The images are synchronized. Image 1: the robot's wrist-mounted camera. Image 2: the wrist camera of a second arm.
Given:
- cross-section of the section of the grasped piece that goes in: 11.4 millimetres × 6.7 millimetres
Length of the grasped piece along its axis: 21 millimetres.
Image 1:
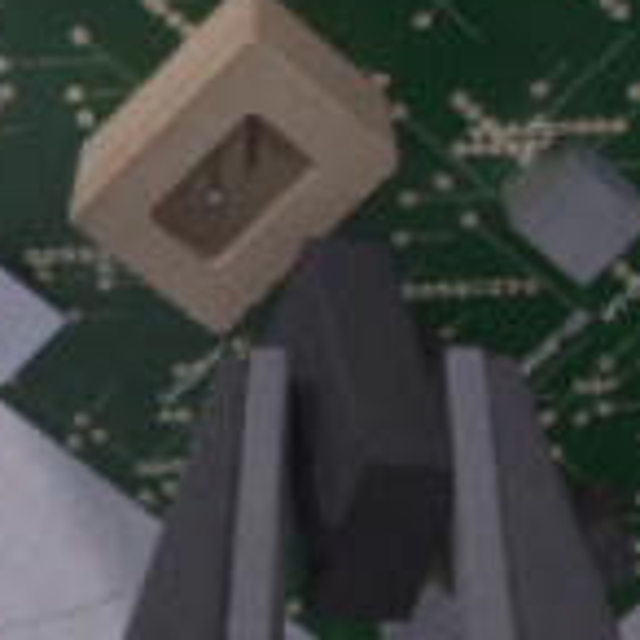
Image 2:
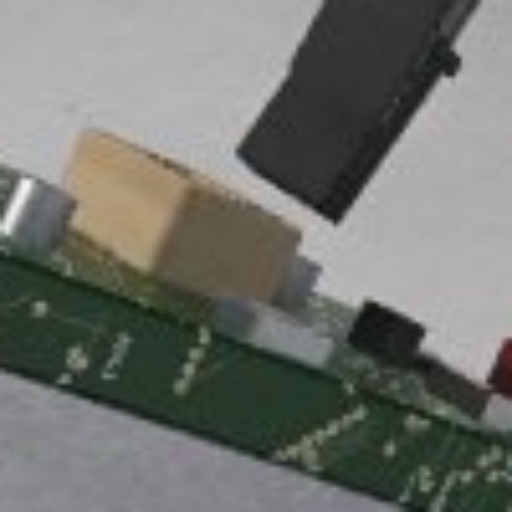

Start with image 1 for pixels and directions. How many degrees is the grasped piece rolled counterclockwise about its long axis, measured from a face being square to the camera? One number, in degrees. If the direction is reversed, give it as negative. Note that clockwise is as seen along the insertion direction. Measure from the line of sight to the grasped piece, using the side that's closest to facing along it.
-28

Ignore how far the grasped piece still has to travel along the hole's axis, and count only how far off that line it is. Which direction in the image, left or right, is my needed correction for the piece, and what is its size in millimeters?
Left, 6.5 mm

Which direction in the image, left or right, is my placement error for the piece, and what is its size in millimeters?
Right, 6.5 mm

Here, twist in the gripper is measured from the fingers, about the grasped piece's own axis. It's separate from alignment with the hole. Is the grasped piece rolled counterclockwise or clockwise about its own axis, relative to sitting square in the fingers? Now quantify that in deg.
Clockwise, 19 degrees

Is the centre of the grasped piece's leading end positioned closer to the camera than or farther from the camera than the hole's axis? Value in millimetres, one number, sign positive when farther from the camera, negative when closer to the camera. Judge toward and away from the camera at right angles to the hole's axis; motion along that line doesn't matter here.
+7.7

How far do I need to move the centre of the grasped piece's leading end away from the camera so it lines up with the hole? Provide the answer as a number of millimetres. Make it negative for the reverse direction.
-7.7

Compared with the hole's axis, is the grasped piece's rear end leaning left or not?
No

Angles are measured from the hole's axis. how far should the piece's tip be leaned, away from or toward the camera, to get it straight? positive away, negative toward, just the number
+8°

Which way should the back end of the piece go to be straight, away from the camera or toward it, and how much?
Toward the camera, 8 degrees.

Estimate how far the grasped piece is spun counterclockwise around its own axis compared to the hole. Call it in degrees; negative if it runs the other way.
+27
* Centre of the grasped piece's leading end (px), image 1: (324, 298)
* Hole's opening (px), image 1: (233, 191)
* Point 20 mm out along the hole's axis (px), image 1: (229, 371)
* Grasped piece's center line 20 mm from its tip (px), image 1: (385, 534)
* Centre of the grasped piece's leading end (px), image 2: (285, 190)
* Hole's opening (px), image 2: (194, 176)
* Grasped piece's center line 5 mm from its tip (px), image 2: (313, 148)
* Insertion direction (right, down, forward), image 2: [-0.43, 0.90, 0.04]
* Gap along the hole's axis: 2.4 mm
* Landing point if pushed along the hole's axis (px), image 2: (275, 211)
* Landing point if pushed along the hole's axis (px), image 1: (322, 278)

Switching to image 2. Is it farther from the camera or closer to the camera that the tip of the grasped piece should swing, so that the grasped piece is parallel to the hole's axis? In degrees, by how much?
Farther, 7 degrees
